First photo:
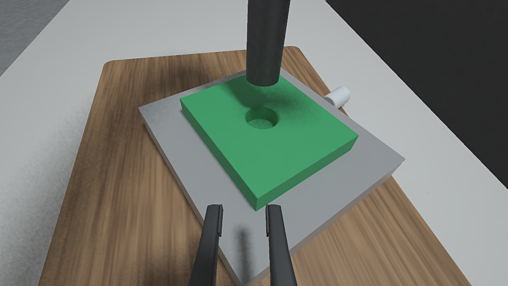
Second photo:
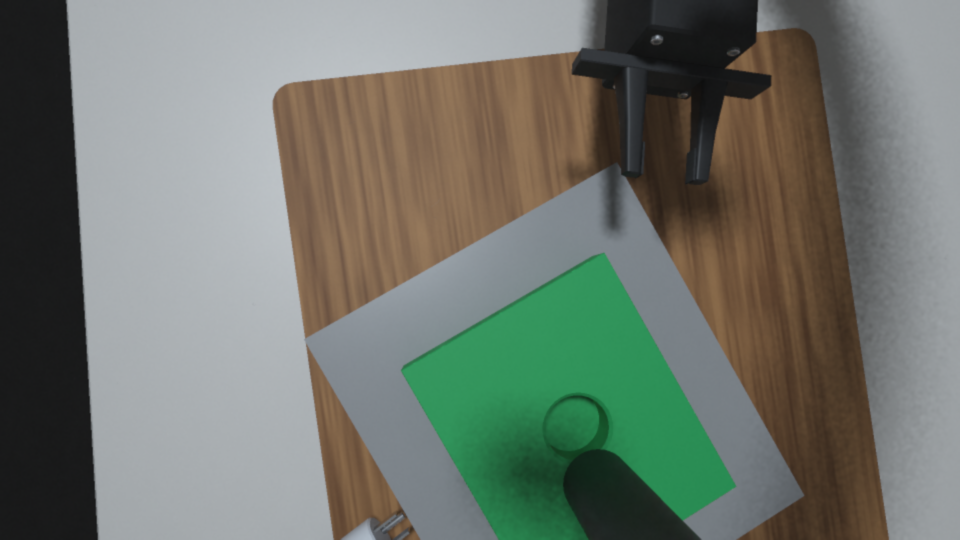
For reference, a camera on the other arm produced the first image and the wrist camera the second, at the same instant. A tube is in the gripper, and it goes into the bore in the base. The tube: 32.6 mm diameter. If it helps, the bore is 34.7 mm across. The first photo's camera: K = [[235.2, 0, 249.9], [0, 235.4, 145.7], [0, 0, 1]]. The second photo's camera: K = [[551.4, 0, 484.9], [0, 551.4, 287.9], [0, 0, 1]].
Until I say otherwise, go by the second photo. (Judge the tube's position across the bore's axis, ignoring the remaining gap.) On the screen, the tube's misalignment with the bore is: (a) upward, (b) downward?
(b) downward
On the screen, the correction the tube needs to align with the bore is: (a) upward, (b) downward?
(a) upward
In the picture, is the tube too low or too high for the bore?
It's too low in the picture.
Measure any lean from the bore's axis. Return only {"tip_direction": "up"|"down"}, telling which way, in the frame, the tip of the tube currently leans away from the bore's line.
{"tip_direction": "up"}
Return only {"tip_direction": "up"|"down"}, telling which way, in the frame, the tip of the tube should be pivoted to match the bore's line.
{"tip_direction": "down"}
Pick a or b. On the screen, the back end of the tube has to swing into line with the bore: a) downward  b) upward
b
